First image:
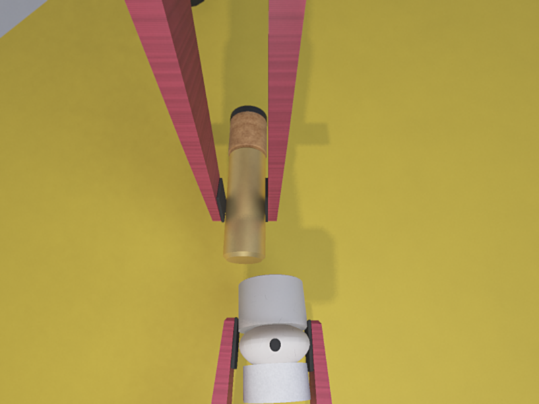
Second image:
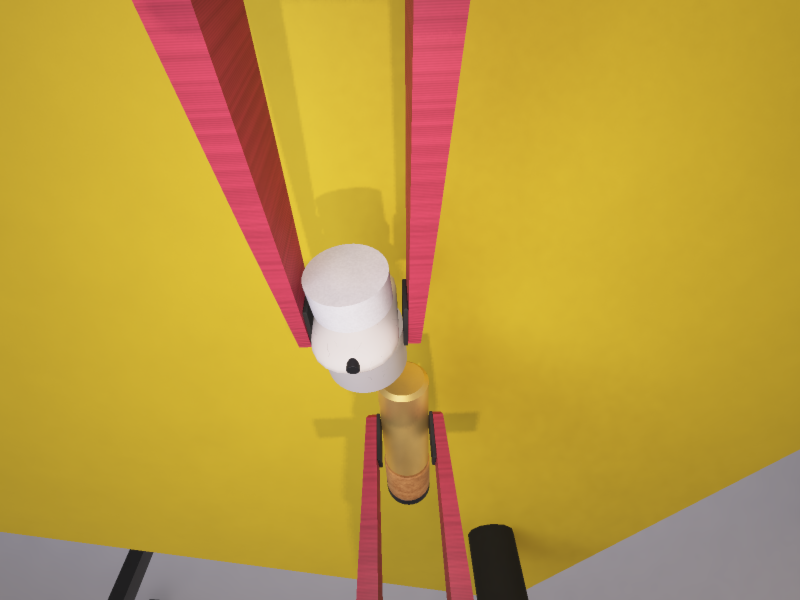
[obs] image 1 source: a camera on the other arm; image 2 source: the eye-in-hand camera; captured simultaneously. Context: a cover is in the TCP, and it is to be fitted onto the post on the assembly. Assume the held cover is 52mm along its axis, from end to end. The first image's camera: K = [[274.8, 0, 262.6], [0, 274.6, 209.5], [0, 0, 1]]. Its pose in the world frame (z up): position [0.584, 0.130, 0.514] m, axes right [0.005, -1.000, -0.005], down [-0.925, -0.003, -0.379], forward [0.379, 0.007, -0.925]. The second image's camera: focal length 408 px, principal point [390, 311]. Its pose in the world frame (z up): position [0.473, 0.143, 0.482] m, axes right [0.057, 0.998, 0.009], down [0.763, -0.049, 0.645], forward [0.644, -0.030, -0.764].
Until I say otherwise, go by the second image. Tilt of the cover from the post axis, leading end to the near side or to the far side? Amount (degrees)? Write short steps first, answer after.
If it were straight, the cover would be seen about 43° from end-on
It's seen about 34° from end-on
Its tail end leans 43 - 34 = 9° to the near side, so its leading end points to the far side
Final answer: 9 degrees to the far side

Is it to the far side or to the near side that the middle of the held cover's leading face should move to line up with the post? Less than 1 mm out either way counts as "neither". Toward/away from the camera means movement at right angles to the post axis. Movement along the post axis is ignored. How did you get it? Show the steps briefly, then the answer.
The second image: leading end at [367, 357], post at [402, 377]
The first image: leading end at [270, 284], post at [244, 260]
Let g be the gap along the axis, d the offset away from the second image's camera, and s the offset to the right in the second image
s ≈ -14.7 mm
In the second image it looks 9.6 mm out along the axis: 0.64 g + 0.77 d + 0.05 s = 9.6
In the first image it looks 13.0 mm out along the axis: 0.98 g + 0.22 d + 0.03 s = 13.0
Solving: g = 13.2 mm, d = 2.5 mm
Final answer: near side

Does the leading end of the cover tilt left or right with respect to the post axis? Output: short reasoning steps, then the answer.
Leading end at [367, 357]
50 mm back along its center line: [346, 277]
If it were straight, that would be at [354, 262]
The difference has a component of 8.5 px left
At about 2.85 px/mm, that's 8.5 / 2.85 = 3.0 mm
Its tail end leans asin(3.0 / 50) = 3° that way, so its leading end points right
Final answer: right

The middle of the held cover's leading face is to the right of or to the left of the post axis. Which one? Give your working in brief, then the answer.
Leading end at [367, 357], post at [402, 377]
Gap along the axis ≈ 13.3 mm
Pushed straight on, it lands at [370, 377]
Its miss has a component of 32.0 px left
Scale that way ≈ 2.18 px/mm
Offset = 32.0 / 2.18 = 14.7 mm
Final answer: left
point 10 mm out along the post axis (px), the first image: [243, 278]
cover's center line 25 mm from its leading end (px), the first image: [273, 334]
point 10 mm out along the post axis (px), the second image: [401, 363]
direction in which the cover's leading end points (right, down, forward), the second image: [0.10, 0.64, 0.77]
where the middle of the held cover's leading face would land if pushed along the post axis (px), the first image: [270, 260]
